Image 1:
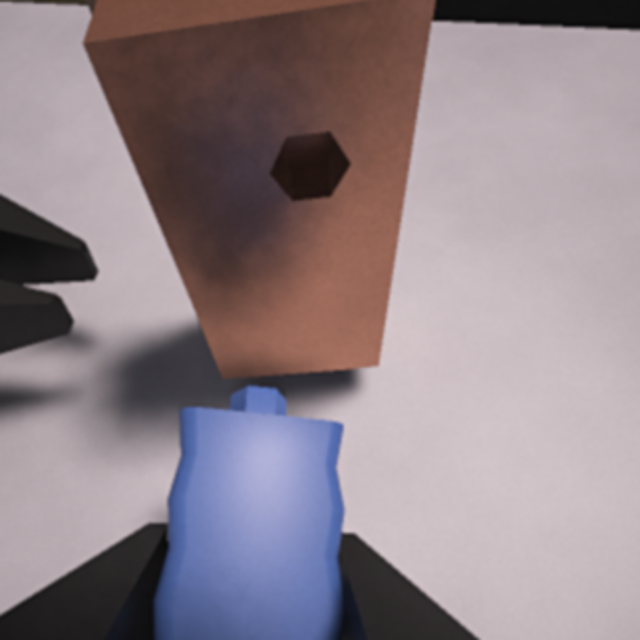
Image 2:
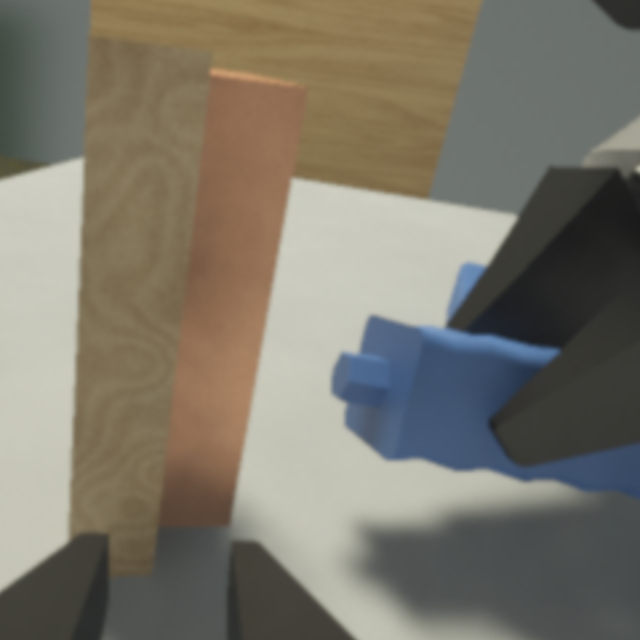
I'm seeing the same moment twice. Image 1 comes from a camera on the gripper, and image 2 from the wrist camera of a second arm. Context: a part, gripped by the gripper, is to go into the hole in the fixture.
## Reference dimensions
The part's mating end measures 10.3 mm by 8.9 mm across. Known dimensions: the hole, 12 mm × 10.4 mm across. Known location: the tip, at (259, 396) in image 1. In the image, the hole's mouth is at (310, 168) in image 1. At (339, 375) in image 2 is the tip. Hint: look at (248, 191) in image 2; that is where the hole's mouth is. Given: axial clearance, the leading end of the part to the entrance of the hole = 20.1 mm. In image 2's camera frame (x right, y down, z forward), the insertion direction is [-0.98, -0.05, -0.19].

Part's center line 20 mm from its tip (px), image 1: (251, 506)
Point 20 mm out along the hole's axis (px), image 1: (319, 271)
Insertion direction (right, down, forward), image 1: [-0.02, -0.88, 0.48]
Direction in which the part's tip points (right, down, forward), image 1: [0.05, -0.92, 0.38]
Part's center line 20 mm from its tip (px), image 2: (436, 392)
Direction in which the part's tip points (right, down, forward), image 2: [-0.97, -0.17, -0.15]
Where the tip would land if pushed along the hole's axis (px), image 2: (236, 371)
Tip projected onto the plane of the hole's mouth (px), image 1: (258, 310)

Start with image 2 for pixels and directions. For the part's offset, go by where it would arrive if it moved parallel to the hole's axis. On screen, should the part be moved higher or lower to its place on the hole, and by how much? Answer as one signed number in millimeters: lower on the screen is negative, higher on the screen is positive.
+32.6 mm

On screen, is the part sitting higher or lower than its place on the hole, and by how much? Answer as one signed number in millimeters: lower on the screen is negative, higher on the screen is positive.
-32.6 mm

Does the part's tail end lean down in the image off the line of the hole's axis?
Yes

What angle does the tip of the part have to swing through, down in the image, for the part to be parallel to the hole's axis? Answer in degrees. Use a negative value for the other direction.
7

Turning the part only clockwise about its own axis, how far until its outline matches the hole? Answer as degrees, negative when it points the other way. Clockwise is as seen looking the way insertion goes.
-15

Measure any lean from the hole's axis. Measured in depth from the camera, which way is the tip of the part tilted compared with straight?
Away from the camera

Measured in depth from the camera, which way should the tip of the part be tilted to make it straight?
Toward the camera

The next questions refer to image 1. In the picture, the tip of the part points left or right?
right

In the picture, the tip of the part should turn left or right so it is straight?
left

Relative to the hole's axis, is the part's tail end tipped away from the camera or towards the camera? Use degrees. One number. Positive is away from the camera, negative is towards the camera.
6

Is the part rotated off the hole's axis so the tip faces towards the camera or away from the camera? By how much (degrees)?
6° towards
